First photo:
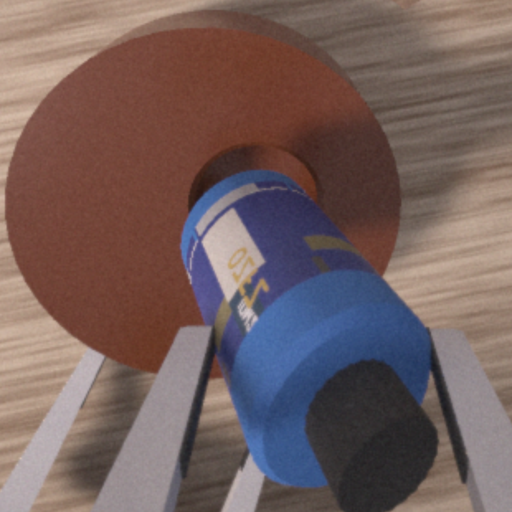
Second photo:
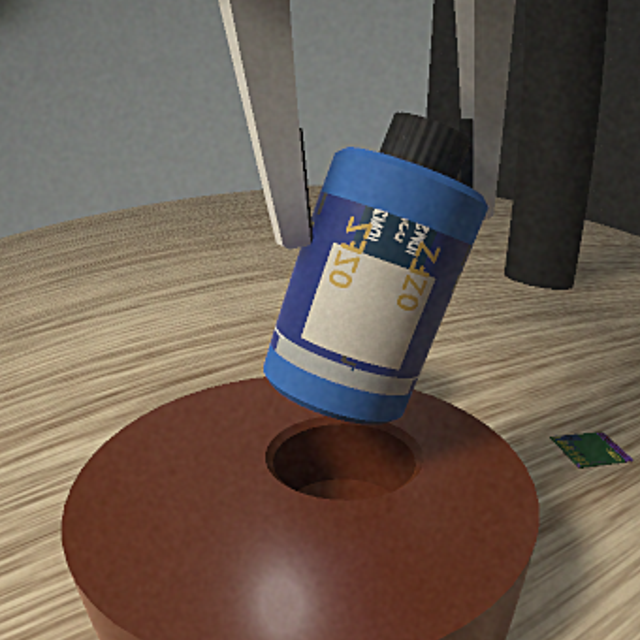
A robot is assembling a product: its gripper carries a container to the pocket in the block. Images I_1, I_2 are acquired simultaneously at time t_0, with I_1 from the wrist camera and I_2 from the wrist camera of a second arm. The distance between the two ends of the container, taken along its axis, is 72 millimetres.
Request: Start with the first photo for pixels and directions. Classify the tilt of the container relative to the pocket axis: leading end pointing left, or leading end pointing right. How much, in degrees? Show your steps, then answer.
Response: Leading end at [247, 229]
50 mm back along its center line: [326, 362]
If it were straight, that would be at [242, 378]
The difference has a component of 85.2 px right
At about 5.2 px/mm, that's 85.2 / 5.2 = 16.4 mm
Its tail end leans asin(16.4 / 50) = 19° that way, so its leading end points left
Answer: Left, 19 deg
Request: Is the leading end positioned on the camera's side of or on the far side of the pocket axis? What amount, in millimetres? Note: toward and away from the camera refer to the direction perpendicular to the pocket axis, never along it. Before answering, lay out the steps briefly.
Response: The first photo: leading end at [247, 229], pocket at [256, 205]
The second photo: leading end at [332, 393], pocket at [344, 452]
Let g be the gap along the axis, d the offset away from the first photo's camera, and s the offset to the right in the first photo
s ≈ -2.8 mm
In the first photo it looks 6.5 mm out along the axis: 0.5 g + 0.87 d + 0.01 s = 6.5
In the second photo it looks 15.3 mm out along the axis: 0.85 g - 0.49 d + 0.2 s = 15.3
Solving: g = 17.3 mm, d = -2.4 mm
Answer: Camera's side, 2.4 mm
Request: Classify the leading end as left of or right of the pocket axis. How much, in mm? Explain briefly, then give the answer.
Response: Leading end at [247, 229], pocket at [256, 205]
Gap along the axis ≈ 17.3 mm
Pushed straight in, it lands at [248, 198]
Its miss has a component of 8.8 px left
Scale that way ≈ 3.16 px/mm
Offset = 8.8 / 3.16 = 2.8 mm
Answer: Left, 2.8 mm
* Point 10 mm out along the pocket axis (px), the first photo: [256, 222]
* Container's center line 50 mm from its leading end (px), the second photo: [400, 209]
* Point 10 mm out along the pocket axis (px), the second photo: [345, 420]
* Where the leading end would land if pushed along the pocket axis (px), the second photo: [331, 450]
